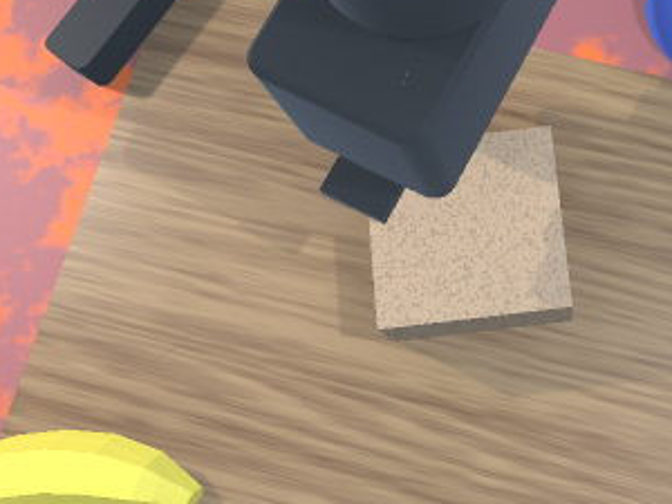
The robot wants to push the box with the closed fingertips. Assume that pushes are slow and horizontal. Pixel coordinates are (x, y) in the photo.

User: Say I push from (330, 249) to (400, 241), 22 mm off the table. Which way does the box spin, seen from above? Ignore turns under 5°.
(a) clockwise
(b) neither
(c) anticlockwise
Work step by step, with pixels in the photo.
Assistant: In the photo, it goes mostly right.
The center of mass is at (470, 236). Projected to the push's height, it's at (469, 232).
The push's line passes through the center of mass.
Pushing right, through the center of mass, slides it with almost no turn.
Answer: b
